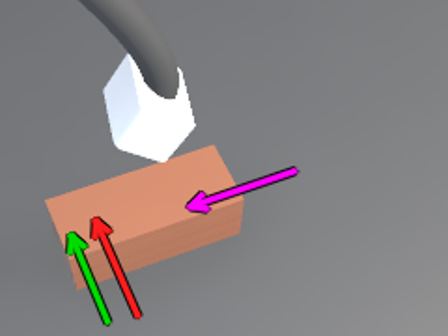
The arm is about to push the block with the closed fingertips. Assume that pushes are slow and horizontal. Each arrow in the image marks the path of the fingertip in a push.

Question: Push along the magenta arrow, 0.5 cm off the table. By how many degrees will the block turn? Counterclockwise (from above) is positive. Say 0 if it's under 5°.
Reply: 0
